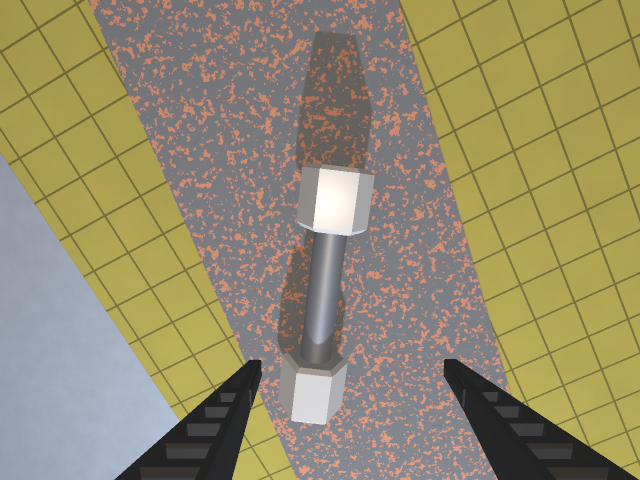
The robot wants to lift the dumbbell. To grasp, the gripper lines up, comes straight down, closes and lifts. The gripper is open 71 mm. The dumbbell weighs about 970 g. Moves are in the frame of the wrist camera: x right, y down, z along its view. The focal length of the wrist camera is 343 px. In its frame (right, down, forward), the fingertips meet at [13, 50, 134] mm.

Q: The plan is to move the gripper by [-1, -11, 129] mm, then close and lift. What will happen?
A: It's held firmly, and lifts cleanly.
